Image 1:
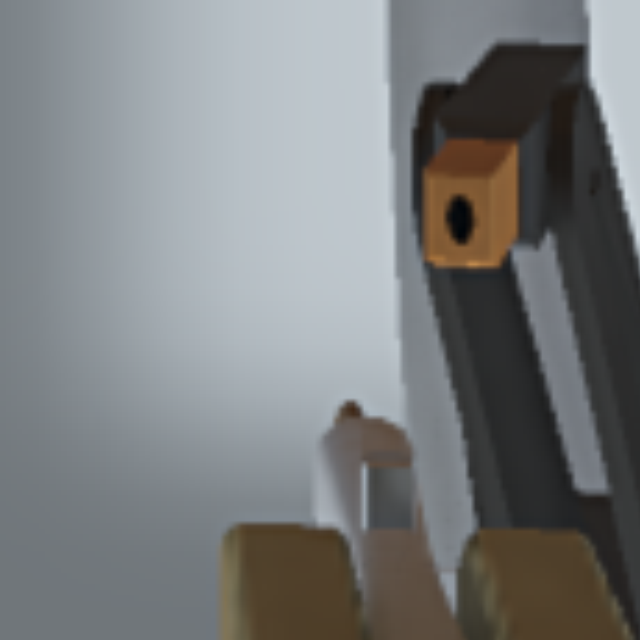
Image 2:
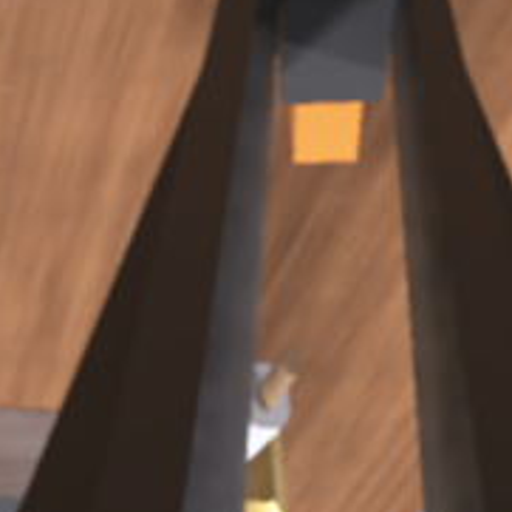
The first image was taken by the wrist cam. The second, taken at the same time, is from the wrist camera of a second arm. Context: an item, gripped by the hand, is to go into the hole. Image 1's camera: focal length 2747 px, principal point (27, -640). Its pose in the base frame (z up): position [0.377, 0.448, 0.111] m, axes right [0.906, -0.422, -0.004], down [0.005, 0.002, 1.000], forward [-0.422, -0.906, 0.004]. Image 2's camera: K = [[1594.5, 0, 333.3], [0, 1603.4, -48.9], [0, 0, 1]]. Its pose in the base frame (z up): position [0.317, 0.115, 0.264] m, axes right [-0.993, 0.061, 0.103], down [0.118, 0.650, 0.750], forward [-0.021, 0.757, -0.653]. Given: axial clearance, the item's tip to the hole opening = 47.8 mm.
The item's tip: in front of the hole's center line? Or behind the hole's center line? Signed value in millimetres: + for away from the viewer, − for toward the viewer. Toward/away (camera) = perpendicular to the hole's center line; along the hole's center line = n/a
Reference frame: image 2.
-0.7

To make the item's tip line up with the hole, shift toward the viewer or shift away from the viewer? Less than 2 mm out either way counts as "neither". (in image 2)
neither
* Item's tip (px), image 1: (350, 429)
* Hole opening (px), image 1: (460, 219)
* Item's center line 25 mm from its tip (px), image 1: (393, 594)
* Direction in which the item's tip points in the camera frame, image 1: [0.03, 0.04, 1.00]
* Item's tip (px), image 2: (292, 361)
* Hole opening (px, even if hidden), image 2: (322, 129)
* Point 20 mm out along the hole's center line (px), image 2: (314, 236)
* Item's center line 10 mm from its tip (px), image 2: (264, 397)
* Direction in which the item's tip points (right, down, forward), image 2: [0.34, -0.61, -0.71]
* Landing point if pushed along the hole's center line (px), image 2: (304, 134)
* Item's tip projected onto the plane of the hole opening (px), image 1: (481, 227)
